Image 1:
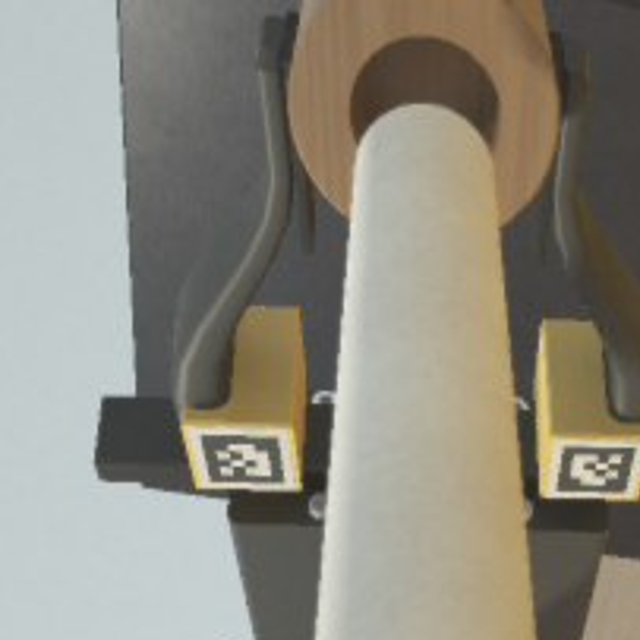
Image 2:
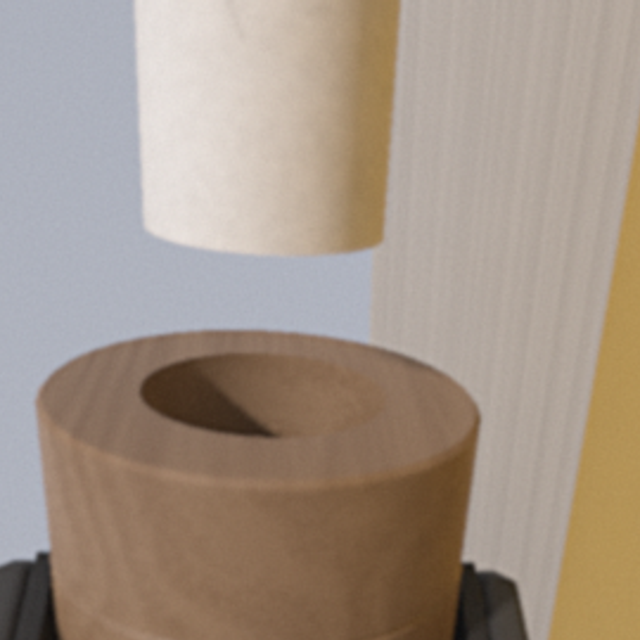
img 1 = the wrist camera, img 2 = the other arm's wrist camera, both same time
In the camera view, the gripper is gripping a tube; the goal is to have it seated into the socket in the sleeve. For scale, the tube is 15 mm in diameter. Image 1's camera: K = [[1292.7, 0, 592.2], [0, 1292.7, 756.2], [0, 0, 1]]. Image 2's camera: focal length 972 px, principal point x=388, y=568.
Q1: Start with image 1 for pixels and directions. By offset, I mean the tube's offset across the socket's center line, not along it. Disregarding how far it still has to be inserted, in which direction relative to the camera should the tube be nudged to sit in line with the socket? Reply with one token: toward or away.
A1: toward
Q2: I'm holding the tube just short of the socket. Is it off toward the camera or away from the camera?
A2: It's off away from the camera.
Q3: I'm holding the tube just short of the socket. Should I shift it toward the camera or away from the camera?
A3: I should shift it toward the camera.
